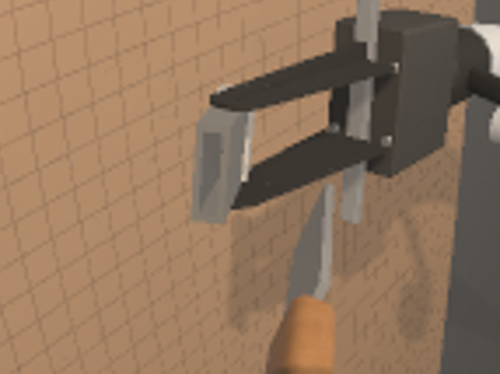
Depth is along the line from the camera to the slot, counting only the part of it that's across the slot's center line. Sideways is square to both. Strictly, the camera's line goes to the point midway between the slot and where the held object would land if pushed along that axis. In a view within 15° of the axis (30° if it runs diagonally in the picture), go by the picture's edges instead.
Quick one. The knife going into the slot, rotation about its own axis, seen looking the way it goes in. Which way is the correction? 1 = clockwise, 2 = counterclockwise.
2
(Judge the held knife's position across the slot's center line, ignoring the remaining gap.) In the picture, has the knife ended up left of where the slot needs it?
No
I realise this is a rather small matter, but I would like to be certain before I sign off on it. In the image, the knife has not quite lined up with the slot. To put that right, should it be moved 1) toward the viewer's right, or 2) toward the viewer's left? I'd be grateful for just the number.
2
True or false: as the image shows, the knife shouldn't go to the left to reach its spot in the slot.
False
